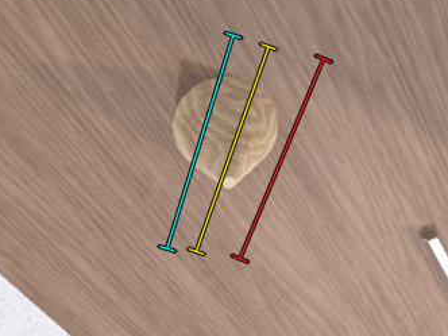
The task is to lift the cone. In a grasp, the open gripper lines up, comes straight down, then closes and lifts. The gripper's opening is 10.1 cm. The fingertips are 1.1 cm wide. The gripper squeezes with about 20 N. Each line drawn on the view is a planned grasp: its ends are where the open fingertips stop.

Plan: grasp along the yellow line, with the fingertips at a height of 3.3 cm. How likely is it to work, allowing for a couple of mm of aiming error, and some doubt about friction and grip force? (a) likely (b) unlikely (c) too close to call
a
